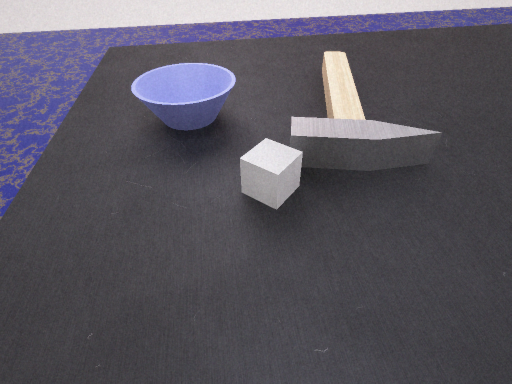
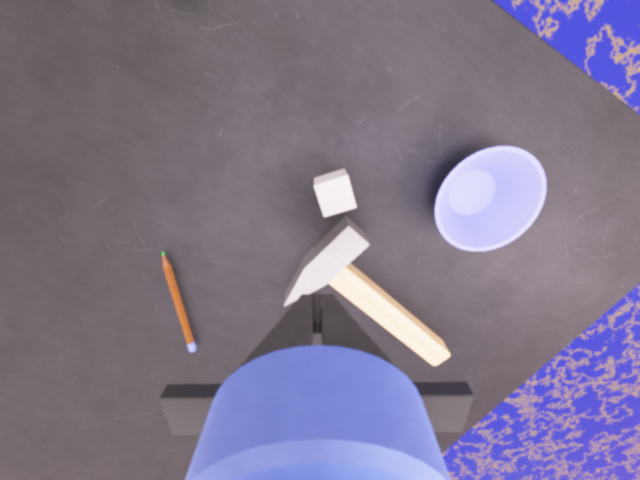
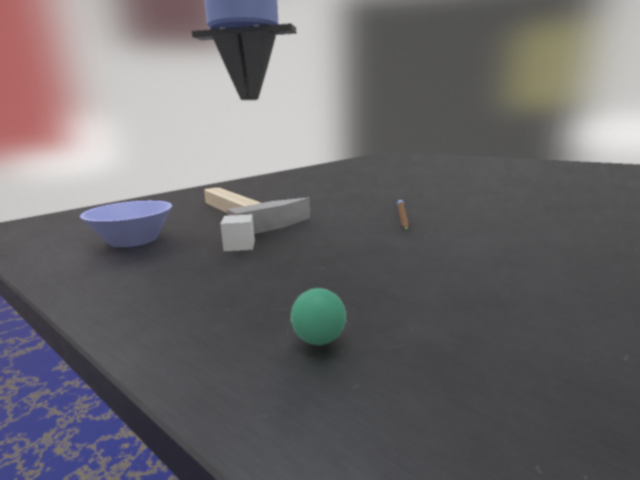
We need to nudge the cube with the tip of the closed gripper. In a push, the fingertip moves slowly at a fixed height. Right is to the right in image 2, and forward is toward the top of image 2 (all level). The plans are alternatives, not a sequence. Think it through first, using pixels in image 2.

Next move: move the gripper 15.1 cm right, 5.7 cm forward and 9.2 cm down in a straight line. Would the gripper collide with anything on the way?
Path of the gripper's tip: (317, 298) to (518, 161)
Height above the table: 14.9 cm to 5.7 cm
Nothing is in the way.
Answer: No

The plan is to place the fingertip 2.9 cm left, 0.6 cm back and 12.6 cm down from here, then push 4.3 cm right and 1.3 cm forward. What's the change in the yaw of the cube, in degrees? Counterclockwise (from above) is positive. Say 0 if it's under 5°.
Center of mass: (334, 192)
Path: (286, 223) to (331, 209)
Looking along the push, its line passes 1.3 cm right of the center of mass.
Pushing on the right turns it counterclockwise.
Answer: 37

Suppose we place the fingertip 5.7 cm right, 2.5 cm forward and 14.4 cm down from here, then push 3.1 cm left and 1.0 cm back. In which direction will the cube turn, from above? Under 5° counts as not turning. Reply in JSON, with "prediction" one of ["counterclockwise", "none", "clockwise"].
Center of mass: (334, 192)
Path: (375, 185) to (343, 195)
Looking along the push, its line passes 0.9 cm left of the center of mass.
Pushing on the left turns it clockwise.
Answer: {"prediction": "clockwise"}

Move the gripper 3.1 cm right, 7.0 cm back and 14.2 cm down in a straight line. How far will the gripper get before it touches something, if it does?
Path of the gripper's tip: (317, 298) to (345, 273)
Height above the table: 14.9 cm to 0.7 cm
After 13.8 cm, a finger hits the hammer at (338, 272).
Answer: About 13.8 cm

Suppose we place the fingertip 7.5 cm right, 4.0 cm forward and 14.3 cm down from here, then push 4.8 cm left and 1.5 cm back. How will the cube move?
Center of mass: (334, 192)
Path: (396, 170) to (344, 186)
The line of the push goes through the center of mass.
That leaves almost no lever to turn it.
Answer: It slides along with almost no turn.
